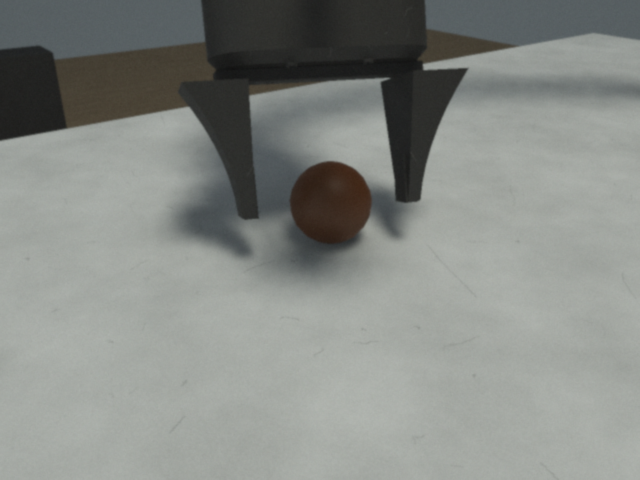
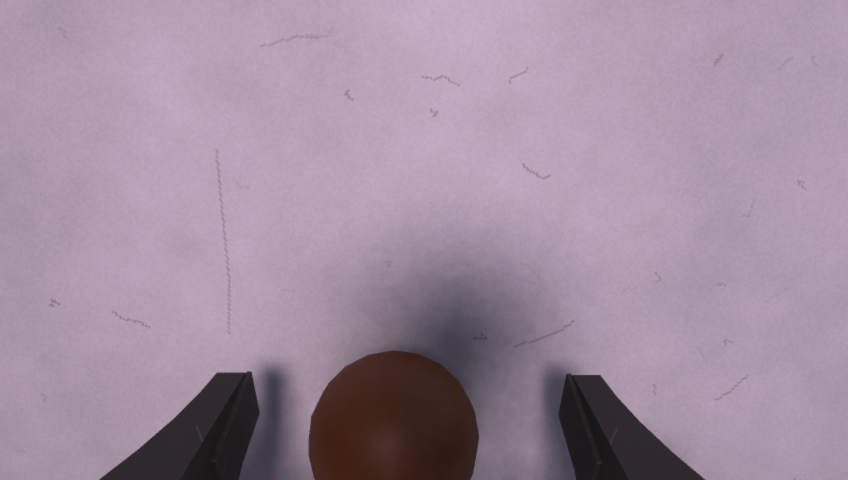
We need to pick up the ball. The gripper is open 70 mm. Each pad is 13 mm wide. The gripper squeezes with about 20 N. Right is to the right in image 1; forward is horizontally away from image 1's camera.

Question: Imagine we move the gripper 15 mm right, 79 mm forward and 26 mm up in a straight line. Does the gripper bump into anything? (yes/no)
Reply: no
